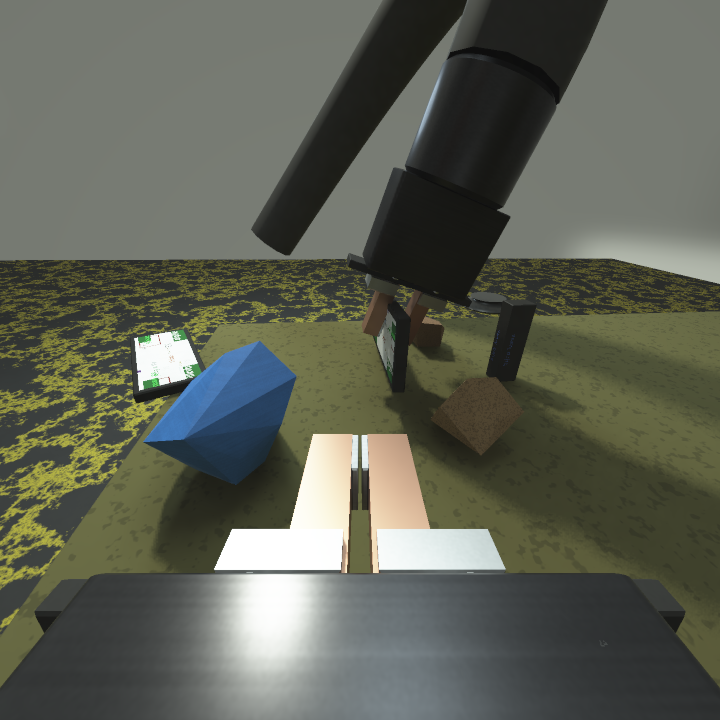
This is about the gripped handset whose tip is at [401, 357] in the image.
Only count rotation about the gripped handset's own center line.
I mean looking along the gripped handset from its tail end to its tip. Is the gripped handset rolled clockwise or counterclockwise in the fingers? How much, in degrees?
17.5 degrees clockwise
